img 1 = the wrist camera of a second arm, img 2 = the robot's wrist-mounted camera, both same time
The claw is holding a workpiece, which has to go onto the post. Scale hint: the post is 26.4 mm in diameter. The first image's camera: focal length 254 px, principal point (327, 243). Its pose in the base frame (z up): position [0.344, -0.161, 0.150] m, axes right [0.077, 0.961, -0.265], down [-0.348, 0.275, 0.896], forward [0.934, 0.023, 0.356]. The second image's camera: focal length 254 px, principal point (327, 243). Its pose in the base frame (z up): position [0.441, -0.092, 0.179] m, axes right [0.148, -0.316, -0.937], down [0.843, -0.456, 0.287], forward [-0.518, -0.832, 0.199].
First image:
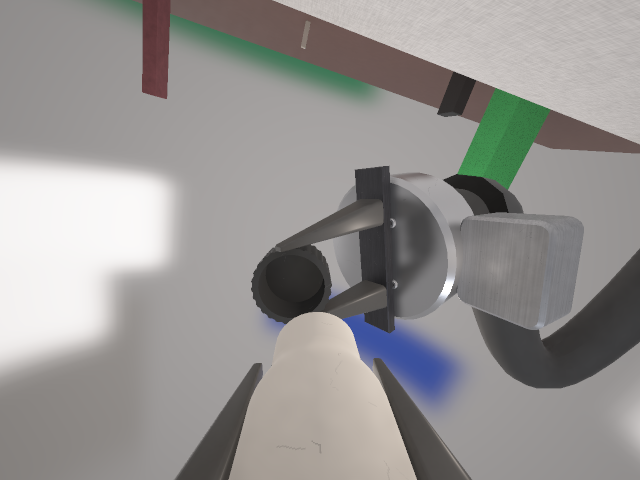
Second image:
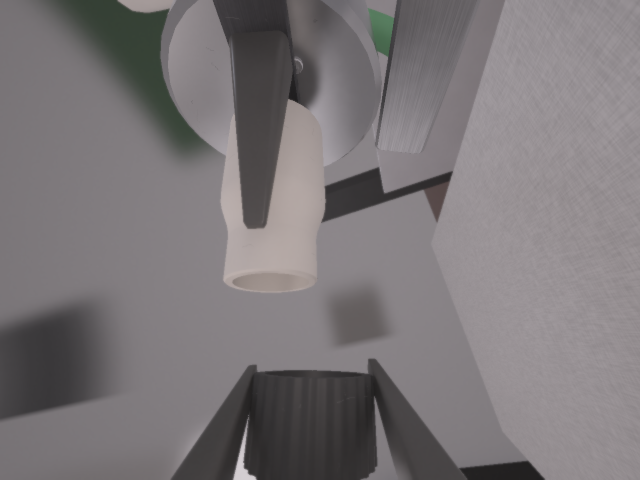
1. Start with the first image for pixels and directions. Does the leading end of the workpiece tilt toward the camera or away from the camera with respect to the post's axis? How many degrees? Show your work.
Leading end at (291, 287)
10 mm back along its center line: (293, 279)
If it were straight, that would be at (293, 278)
The difference has a component of 1.3 px away from the camera
At about 2.07 px/mm, that's 1.3 / 2.07 = 0.6 mm
Its tail end leans asin(0.6 / 10) = 3° that way, so its leading end points toward the camera
Answer: 3° toward
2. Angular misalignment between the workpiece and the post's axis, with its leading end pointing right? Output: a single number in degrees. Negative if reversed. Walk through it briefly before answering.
Leading end at (291, 287)
10 mm back along its center line: (293, 279)
If it were straight, that would be at (293, 278)
The difference has a component of 0.6 px right
At about 2.23 px/mm, that's 0.6 / 2.23 = 0.3 mm
Its tail end leans asin(0.3 / 10) = 2° that way, so its leading end points left
Answer: -2
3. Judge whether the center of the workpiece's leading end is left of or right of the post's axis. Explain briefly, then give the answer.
Leading end at (291, 287), post at (315, 346)
Gap along the axis ≈ 24.5 mm
Pushed straight on, it lands at (286, 318)
Its miss has a component of 30.2 px left
Scale that way ≈ 3.08 px/mm
Offset = 30.2 / 3.08 = 9.8 mm
Answer: Left
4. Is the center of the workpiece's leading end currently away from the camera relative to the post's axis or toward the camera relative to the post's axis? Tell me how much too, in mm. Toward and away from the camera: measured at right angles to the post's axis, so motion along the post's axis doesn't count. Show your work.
The first image: leading end at (291, 287), post at (315, 346)
The second image: leading end at (314, 373), post at (271, 283)
Let g be the gap along the axis, d the offset away from the first image's camera, and s the offset to the right in the first image
s ≈ -9.8 mm
In the first image it looks 23.4 mm out along the axis: 0.59 g - 0.8 d - 0.07 s = 23.4
In the second image it looks 25.3 mm out along the axis: 0.97 g + 0.07 d - 0.23 s = 25.3
Solving: g = 24.5 mm, d = -10.3 mm
Answer: 10.3 mm toward
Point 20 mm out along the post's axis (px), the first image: (314, 315)
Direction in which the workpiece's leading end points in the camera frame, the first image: [0.05, 0.18, -0.98]
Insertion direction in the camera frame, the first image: [0.07, 0.24, -0.97]
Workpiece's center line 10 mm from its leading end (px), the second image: (312, 415)
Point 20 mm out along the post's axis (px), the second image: (268, 359)
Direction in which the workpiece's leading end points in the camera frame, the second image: [0.02, -0.92, 0.40]
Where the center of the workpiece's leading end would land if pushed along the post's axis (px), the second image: (312, 288)
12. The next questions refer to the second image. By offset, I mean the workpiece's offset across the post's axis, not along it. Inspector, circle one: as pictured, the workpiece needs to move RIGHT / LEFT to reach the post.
Left
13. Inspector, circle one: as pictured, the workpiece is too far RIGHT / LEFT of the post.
Right
